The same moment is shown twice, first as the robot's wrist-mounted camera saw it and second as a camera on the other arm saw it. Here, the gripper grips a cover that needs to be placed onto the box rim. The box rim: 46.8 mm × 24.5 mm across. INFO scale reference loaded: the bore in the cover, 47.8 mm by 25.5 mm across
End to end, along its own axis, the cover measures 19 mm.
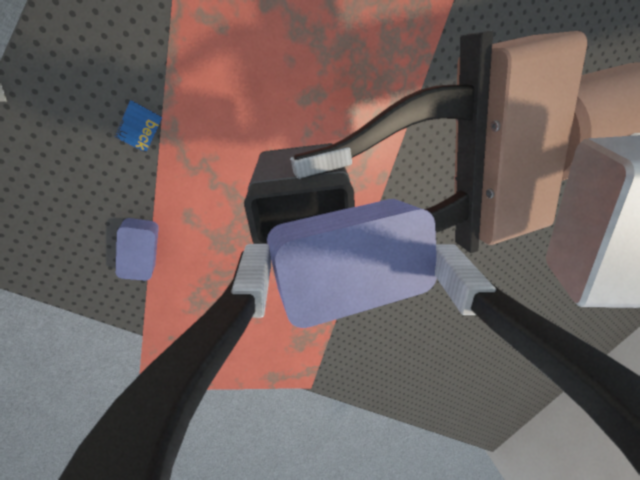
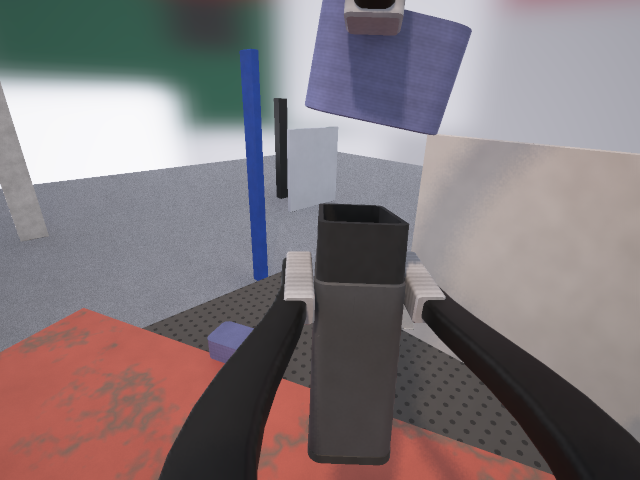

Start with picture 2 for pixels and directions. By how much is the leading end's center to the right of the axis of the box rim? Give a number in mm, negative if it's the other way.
0

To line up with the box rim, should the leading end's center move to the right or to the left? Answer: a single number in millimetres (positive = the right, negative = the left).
0

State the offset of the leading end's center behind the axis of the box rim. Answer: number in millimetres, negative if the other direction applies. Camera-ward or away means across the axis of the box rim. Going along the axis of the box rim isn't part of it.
-14

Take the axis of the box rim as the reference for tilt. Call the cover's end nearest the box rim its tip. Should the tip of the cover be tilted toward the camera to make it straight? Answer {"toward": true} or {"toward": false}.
{"toward": true}

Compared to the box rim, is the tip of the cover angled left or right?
Left.

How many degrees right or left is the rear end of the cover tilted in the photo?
11° right.

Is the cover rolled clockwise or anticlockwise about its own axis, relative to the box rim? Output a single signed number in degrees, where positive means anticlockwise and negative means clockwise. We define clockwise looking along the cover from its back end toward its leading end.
+2

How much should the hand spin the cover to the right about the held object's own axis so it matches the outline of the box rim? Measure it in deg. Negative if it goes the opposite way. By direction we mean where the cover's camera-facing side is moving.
-2

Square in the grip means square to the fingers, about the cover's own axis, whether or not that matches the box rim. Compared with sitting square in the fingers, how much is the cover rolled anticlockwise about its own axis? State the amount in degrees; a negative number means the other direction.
+11

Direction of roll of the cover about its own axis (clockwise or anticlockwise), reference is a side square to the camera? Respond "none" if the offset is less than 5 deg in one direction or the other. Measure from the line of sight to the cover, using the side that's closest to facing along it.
Anticlockwise
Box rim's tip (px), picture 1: (301,216)
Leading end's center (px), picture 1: (342,249)
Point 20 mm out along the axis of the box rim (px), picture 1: (302,238)
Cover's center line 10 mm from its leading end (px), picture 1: (351,258)
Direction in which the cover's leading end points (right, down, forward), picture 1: [-0.26, -0.29, 0.92]
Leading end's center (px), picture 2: (361,112)
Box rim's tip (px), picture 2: (356,212)
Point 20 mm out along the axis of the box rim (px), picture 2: (360,148)
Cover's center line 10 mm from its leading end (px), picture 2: (370,71)
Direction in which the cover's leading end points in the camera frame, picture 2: [-0.20, 0.89, 0.42]
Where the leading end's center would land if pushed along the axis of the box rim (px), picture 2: (354,218)
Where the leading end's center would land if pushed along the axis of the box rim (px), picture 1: (334,216)
